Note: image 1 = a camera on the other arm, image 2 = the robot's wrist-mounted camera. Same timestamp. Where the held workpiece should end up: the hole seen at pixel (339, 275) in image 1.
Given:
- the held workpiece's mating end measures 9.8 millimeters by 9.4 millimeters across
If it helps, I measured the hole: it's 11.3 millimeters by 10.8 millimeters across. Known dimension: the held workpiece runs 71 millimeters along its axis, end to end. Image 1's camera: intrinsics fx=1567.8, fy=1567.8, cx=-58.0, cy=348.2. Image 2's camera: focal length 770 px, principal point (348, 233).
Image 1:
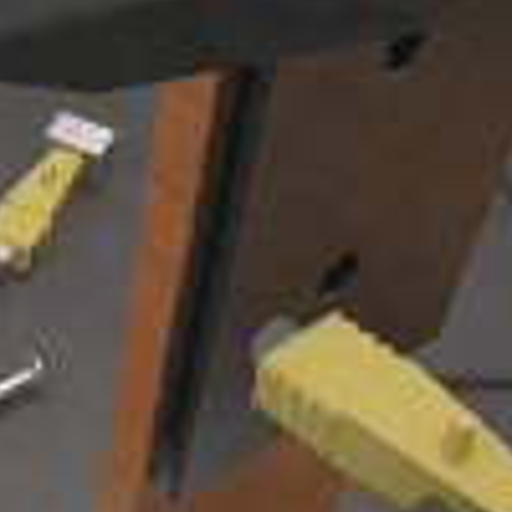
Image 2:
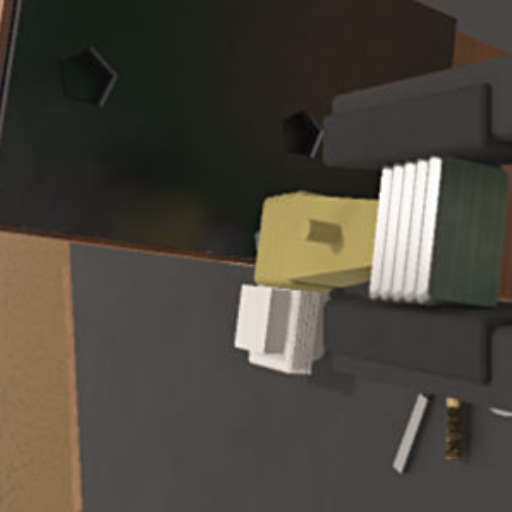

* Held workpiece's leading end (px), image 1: (268, 338)
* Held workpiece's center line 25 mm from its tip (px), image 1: (382, 420)
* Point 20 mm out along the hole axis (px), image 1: (420, 343)
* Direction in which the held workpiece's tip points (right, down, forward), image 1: [-0.60, -0.53, 0.60]
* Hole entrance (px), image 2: (302, 133)
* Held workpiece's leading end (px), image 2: (271, 244)
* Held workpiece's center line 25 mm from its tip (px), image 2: (323, 241)
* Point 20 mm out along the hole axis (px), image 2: (351, 124)
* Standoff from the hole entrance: 8.8 mm
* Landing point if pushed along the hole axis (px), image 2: (251, 244)
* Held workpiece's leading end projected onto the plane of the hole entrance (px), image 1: (233, 307)
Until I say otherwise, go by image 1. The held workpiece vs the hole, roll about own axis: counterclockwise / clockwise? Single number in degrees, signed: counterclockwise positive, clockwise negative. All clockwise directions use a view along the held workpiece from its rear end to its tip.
-1.1
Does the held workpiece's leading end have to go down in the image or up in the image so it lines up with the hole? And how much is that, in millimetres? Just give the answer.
16.4 mm up
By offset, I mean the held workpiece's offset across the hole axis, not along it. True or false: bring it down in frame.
False
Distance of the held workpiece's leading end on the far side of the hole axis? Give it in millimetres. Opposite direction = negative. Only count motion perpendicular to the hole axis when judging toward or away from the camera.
-26.0
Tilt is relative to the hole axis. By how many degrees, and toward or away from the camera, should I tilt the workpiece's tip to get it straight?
5.1 degrees, toward the camera.
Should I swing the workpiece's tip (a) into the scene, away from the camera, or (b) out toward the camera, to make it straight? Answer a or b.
b
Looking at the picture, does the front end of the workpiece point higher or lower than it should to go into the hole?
lower
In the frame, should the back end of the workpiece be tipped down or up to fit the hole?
down
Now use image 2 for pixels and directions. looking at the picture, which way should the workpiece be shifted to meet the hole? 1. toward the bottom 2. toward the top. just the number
2
